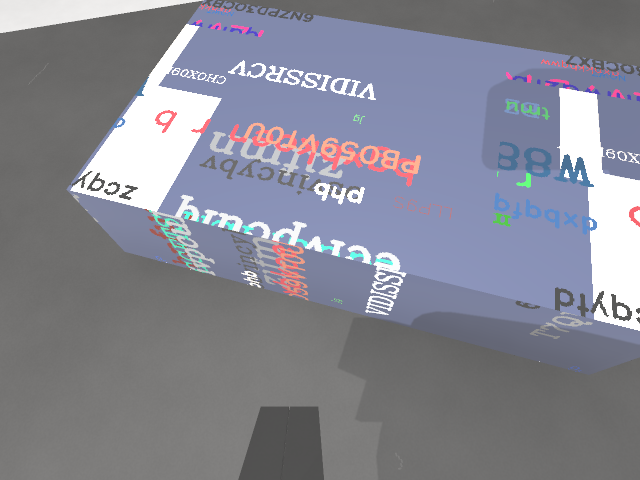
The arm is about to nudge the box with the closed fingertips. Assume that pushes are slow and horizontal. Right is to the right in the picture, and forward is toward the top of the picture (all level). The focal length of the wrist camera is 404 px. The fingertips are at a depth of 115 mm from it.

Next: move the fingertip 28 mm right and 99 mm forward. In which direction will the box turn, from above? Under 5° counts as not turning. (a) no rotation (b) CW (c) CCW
a
